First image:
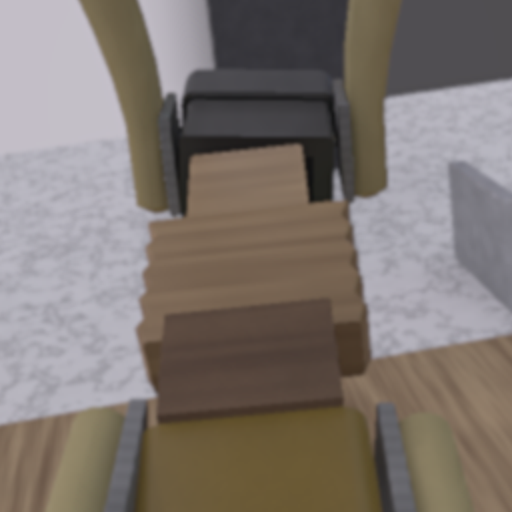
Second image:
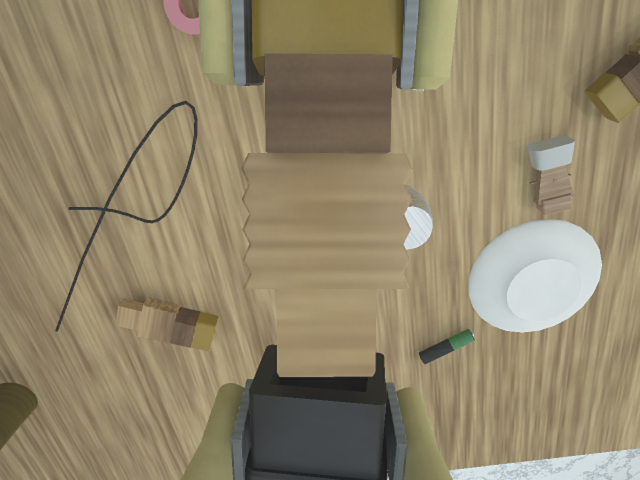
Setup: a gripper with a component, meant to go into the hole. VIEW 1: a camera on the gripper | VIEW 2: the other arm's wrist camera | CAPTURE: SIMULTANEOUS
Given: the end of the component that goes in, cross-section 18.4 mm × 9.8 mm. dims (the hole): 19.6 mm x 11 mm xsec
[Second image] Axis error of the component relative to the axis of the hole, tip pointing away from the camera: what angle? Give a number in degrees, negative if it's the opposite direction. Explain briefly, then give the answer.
If it were straight, the component would be seen about 56° from end-on
It's seen about 67° from end-on
Its rear end leans 67 - 56 = 11° away from the camera, so its tip points towards the camera
Answer: -11
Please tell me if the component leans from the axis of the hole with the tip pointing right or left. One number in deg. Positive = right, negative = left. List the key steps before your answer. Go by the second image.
Tip at (325, 366)
50 mm back along its center line: (326, 107)
If it were straight, that would be at (332, 103)
The difference has a component of 6.1 px left
At about 5.76 px/mm, that's 6.1 / 5.76 = 1.1 mm
Its rear end leans asin(1.1 / 50) = 1° that way, so its tip points right
Answer: 1
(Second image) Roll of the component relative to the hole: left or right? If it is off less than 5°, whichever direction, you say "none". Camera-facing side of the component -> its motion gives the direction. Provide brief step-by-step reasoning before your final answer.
Across its tip, its midline runs from (281, 367) to (369, 366)
Matched to the hole, that would run from (282, 364) to (369, 368)
So it's rolled about 7° right
Answer: right
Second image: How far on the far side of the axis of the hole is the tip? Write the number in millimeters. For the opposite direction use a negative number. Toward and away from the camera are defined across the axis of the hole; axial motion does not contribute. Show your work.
The second image: tip at (325, 366), hole at (320, 371)
The first image: tip at (249, 173), hole at (257, 184)
Let g be the gap along the axis, d the offset away from the second image's camera, and s the offset to the right in the second image
s ≈ 0.9 mm
In the second image it looks 1.0 mm out along the axis: 0.82 g + 0.57 d = 1.0
In the first image it looks -1.9 mm out along the axis: 0.42 g + 0.9 d + 0.09 s = -1.9
Solving: g = 4.1 mm, d = -4.1 mm
Answer: -4.1
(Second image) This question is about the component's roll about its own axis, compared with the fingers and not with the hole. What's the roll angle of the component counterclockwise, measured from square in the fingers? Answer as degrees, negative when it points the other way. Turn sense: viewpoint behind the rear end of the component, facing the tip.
7
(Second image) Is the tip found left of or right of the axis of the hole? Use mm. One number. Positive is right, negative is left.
0.9
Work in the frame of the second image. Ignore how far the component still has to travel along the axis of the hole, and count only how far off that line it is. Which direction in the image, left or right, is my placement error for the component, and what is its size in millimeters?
Right, 0.9 mm
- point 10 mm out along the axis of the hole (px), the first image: (256, 210)
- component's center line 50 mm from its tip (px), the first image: (257, 412)
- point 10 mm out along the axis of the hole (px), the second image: (321, 329)
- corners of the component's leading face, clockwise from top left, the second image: (282, 358), (366, 357), (372, 376), (279, 377)
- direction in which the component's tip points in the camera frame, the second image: [0.00, 0.99, 0.13]
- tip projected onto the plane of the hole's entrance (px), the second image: (325, 383)
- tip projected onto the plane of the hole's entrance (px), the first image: (249, 163)
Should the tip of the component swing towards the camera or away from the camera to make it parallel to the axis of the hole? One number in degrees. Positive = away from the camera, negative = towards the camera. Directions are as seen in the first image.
11
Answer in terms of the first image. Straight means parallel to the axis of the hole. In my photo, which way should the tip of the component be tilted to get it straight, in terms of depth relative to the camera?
Away from the camera
